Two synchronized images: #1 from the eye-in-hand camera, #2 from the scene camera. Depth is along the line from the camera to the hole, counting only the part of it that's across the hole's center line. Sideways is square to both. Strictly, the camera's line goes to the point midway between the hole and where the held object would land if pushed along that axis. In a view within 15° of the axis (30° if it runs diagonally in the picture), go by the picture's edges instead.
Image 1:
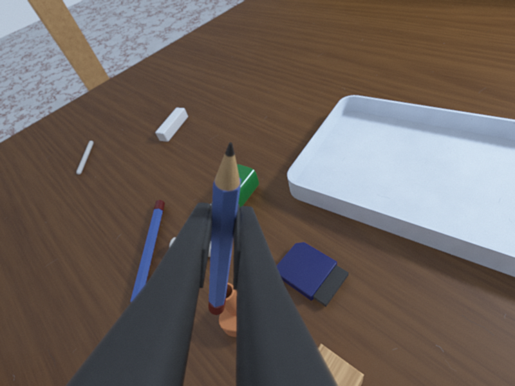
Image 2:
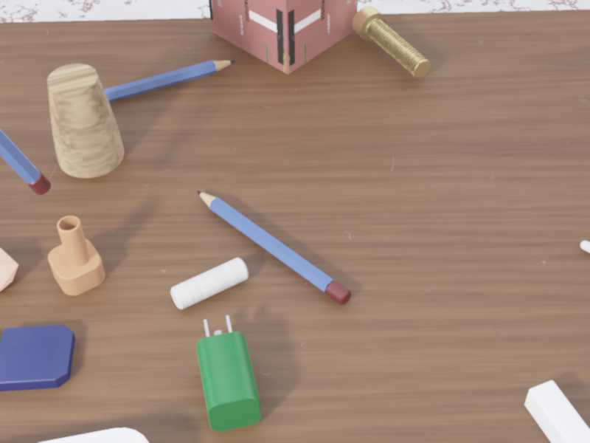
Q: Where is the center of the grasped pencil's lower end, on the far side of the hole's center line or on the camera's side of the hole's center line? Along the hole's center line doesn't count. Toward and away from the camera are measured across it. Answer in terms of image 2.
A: far side

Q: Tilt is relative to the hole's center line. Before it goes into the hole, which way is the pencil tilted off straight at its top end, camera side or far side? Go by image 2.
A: Camera side

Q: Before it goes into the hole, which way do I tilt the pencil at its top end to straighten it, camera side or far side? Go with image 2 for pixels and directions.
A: Far side

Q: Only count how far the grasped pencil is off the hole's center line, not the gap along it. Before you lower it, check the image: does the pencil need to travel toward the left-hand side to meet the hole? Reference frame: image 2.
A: No

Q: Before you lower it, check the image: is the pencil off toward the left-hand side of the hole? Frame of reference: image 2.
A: Yes
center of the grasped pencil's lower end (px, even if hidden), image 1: (216, 307)
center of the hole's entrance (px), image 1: (224, 291)
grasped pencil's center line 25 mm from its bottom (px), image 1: (218, 290)
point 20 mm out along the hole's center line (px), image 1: (216, 278)
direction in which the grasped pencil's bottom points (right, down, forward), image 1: [-0.13, 0.65, 0.74]
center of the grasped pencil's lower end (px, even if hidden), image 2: (43, 188)
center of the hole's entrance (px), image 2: (68, 223)
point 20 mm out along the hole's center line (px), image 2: (61, 199)
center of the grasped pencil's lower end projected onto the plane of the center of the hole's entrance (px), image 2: (49, 208)
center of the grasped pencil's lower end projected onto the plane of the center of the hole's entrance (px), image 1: (224, 316)
